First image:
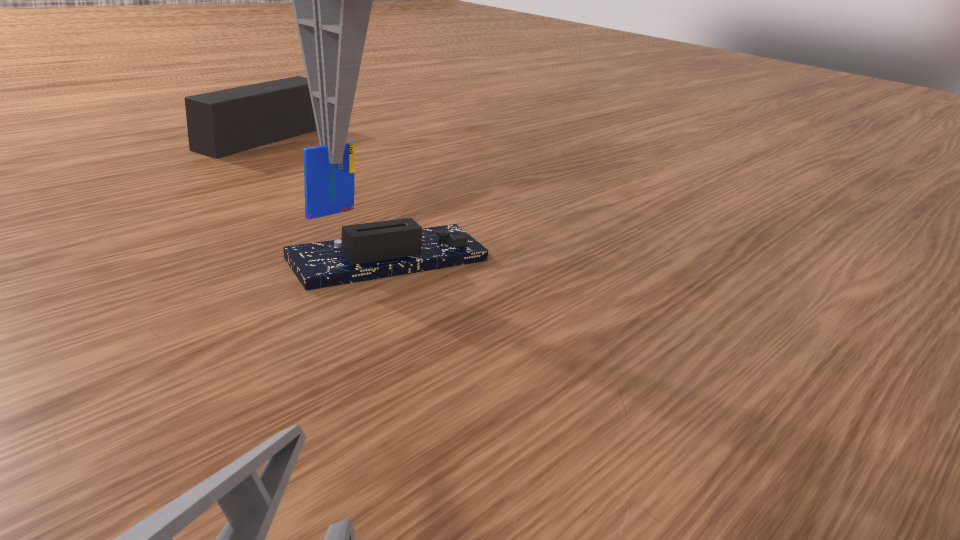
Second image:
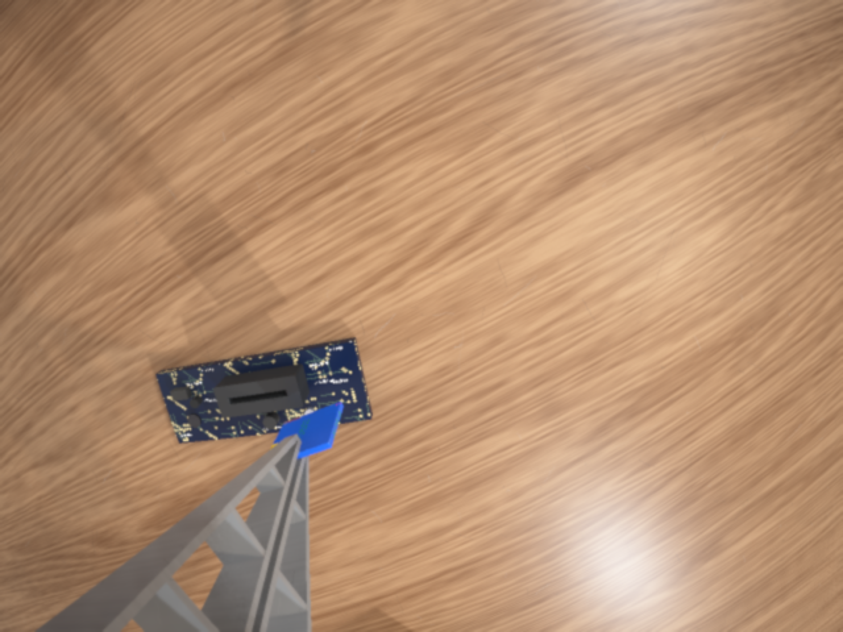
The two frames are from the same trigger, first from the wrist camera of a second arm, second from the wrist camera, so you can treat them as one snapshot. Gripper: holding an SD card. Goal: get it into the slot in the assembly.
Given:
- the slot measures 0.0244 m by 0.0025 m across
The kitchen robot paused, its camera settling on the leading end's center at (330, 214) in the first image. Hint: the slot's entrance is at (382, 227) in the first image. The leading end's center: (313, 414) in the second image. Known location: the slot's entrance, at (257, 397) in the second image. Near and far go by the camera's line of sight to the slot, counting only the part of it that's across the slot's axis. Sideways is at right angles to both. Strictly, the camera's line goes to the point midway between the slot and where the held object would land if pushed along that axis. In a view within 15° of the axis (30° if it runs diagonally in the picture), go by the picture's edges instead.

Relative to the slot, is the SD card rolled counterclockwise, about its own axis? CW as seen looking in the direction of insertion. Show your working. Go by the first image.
Across its leading end, its midline runs from (306, 219) to (352, 209)
Matched to the slot, that would run from (304, 216) to (355, 211)
So it's rolled about 12° counterclockwise
Answer: Yes
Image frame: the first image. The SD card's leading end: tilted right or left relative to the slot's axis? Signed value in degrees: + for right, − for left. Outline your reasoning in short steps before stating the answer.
Leading end at (330, 214)
20 mm back along its center line: (329, 171)
If it were straight, that would be at (329, 171)
The difference has a component of 0.0 px left
At about 2.32 px/mm, that's 0.0 / 2.32 = 0.0 mm
Its rear end leans asin(0.0 / 20) = 0° that way
Answer: 0
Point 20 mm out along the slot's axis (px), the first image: (383, 186)
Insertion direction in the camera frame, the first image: [-0.09, 0.89, 0.44]
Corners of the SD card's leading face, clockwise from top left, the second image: (284, 422), (341, 401), (343, 405), (286, 426)
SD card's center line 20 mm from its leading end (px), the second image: (303, 439)
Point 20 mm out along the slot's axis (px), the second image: (241, 419)
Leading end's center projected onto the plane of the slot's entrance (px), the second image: (316, 407)
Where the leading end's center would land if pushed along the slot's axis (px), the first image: (330, 226)
